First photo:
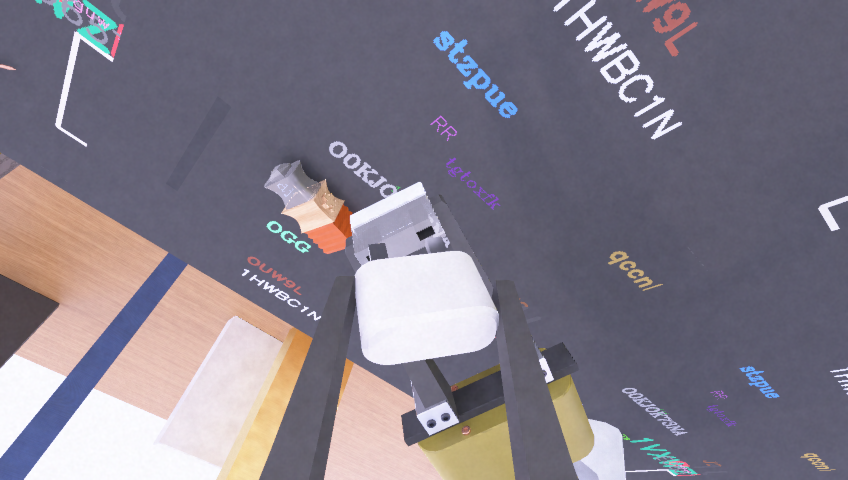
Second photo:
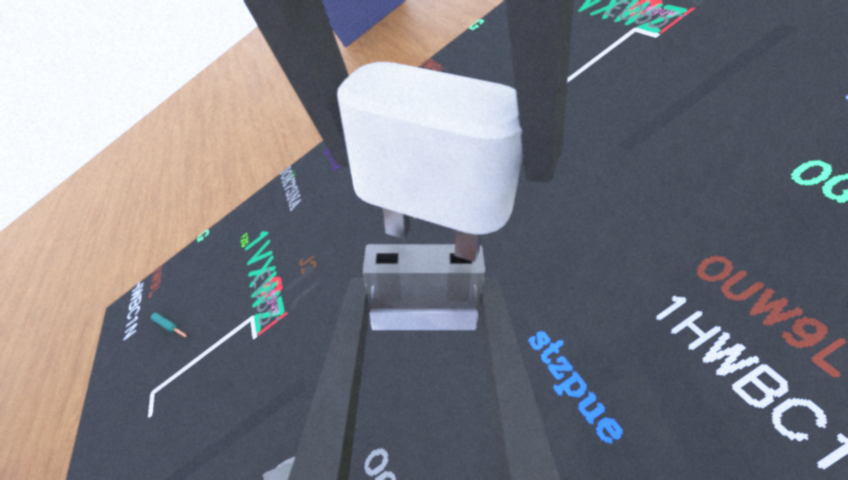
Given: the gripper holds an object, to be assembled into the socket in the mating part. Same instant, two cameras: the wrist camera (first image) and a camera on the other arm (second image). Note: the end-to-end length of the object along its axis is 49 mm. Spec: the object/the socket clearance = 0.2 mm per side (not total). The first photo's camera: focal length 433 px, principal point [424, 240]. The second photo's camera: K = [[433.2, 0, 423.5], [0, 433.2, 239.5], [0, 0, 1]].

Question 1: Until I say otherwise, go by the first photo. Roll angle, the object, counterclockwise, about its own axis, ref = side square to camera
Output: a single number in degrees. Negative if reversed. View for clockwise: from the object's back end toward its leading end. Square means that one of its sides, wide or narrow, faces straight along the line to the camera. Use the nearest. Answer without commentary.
-12.9

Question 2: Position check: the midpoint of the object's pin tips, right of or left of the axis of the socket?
right

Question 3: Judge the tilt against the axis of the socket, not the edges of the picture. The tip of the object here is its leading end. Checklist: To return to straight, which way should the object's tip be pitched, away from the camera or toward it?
The tip should be pitched 2.3° away from the camera.

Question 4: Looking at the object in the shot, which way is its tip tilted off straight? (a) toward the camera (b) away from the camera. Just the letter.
a

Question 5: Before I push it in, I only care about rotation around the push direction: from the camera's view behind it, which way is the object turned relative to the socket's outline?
Clockwise

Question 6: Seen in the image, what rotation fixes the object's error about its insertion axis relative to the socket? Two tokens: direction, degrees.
anticlockwise 23.5

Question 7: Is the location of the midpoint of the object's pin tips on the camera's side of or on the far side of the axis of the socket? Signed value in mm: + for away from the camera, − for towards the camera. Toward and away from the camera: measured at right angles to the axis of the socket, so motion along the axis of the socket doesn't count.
-3
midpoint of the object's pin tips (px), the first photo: [405, 243]
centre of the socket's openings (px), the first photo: [400, 245]
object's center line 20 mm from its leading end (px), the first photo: [415, 277]
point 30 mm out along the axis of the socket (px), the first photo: [415, 293]
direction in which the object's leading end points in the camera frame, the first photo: [-0.21, -0.57, 0.79]
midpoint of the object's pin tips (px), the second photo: [431, 243]
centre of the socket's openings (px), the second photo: [423, 258]
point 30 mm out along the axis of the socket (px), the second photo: [423, 178]
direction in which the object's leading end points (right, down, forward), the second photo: [0.01, 0.66, 0.75]
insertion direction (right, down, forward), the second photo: [0.00, 0.69, 0.72]
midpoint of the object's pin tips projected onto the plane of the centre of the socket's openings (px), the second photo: [431, 252]
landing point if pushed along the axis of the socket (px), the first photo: [403, 238]
